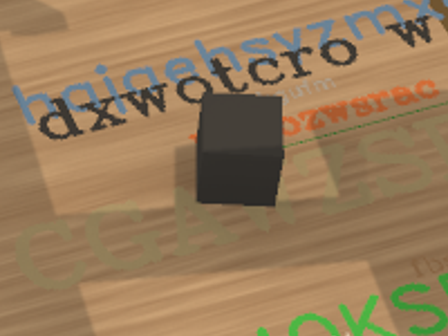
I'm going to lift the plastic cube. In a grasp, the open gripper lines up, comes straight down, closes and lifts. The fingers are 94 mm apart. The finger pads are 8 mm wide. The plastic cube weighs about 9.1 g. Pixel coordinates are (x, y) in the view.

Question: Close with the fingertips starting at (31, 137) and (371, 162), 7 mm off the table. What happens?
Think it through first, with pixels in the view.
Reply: Way in: clear.
The fingers overlap it by 15 mm from their tips.
Width at the pads: 21 mm
Once gripped, the pads press on it head-on.
Weight: about 9.1 g
Center of mass: (238, 149), 2 mm horizontally from the middle of where it's gripped
The pads can hold that.
Answer: It's held firmly, and lifts cleanly.
